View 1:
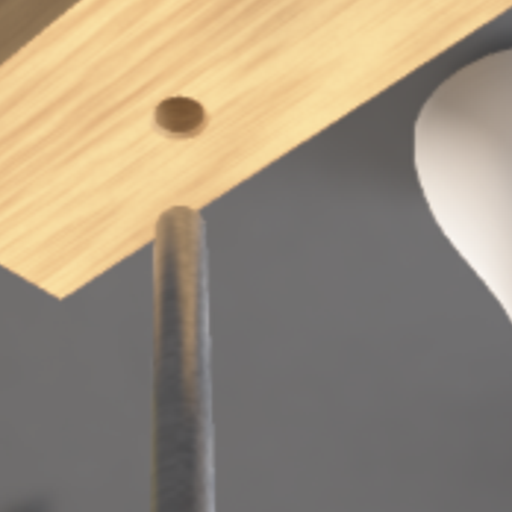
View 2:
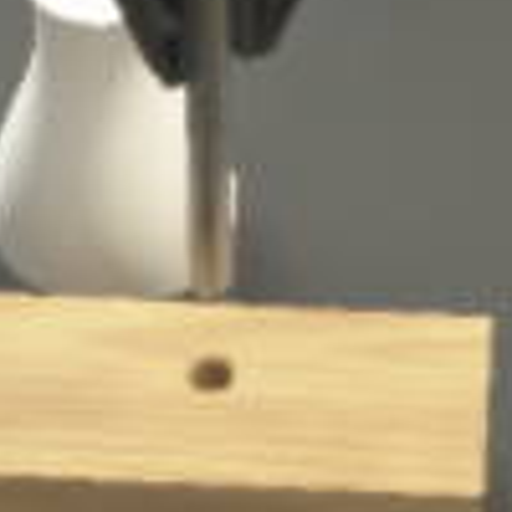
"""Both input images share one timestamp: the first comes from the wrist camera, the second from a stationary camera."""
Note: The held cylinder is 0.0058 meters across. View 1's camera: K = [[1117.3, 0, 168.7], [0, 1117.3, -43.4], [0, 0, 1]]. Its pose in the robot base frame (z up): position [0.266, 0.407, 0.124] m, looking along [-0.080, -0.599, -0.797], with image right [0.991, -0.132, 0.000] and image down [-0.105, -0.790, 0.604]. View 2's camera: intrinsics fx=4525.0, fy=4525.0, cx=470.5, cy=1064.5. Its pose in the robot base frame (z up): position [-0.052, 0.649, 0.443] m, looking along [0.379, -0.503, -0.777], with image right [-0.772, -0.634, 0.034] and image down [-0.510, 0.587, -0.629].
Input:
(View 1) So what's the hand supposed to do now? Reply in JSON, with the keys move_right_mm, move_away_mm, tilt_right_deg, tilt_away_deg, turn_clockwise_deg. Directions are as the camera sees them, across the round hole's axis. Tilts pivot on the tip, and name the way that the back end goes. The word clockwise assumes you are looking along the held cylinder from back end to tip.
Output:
{"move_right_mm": 0.0, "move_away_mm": -0.2, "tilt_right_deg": 0, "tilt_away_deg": 0, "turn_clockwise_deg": 0}
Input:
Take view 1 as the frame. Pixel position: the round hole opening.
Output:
(179, 118)
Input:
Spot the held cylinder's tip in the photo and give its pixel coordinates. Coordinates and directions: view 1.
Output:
(179, 211)
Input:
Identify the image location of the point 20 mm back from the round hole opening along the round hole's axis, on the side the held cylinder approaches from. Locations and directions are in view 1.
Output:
(180, 250)
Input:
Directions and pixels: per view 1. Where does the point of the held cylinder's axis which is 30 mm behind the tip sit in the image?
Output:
(182, 468)
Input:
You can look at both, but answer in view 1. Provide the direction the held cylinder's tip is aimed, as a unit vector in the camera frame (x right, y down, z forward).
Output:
[0.00, -0.60, 0.80]
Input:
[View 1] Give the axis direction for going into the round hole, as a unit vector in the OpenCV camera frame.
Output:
[0.00, -0.60, 0.80]
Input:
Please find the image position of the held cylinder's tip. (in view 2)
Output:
(210, 291)
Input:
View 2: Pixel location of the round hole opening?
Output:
(210, 373)
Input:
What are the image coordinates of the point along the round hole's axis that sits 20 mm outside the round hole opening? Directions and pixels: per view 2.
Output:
(208, 260)
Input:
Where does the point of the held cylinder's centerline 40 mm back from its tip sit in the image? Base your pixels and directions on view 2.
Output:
(206, 49)
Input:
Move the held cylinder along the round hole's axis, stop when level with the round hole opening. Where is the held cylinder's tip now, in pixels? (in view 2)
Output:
(211, 373)
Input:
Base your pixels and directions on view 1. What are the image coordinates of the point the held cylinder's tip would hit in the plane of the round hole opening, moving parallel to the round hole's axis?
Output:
(178, 119)
